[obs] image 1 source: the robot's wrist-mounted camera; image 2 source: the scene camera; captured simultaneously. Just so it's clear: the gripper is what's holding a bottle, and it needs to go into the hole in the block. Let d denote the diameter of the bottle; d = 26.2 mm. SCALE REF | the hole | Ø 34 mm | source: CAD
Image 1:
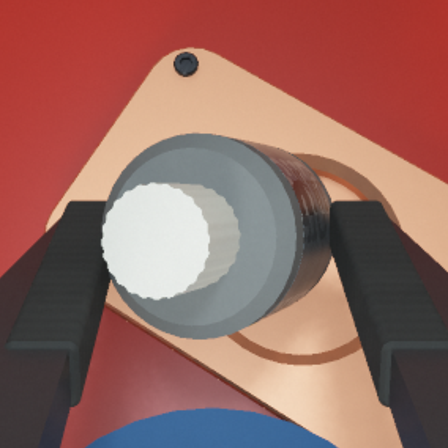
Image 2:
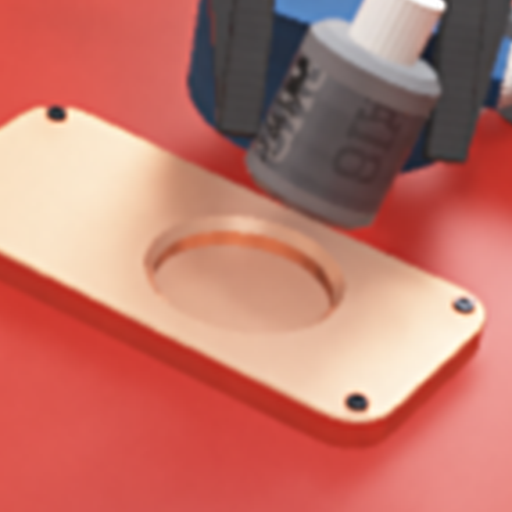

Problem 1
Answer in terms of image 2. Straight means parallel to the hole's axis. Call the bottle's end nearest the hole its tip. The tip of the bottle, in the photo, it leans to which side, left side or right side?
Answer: left
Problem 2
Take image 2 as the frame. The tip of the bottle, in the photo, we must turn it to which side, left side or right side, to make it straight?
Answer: right
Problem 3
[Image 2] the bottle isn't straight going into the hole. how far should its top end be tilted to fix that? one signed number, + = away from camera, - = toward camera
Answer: -17°
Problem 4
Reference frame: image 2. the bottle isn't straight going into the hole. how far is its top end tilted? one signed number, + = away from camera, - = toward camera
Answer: +17°
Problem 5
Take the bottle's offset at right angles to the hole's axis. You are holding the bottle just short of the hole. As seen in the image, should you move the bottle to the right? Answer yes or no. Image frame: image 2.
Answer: No
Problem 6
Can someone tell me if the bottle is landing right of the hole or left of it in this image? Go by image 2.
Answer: It's landing right of it.
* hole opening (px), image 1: (299, 255)
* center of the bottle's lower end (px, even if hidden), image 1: (256, 227)
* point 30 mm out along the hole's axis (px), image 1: (318, 213)
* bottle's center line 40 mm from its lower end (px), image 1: (164, 239)
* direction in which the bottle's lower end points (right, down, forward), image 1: [0.31, 0.06, 0.95]
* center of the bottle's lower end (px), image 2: (304, 199)
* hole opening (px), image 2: (244, 273)
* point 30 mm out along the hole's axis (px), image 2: (267, 137)
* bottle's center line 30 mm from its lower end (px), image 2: (378, 55)
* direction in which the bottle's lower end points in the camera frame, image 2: [-0.44, 0.86, 0.26]
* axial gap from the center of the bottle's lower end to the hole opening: 0.0183 m
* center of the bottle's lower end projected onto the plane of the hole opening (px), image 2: (289, 281)
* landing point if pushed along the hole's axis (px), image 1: (251, 251)
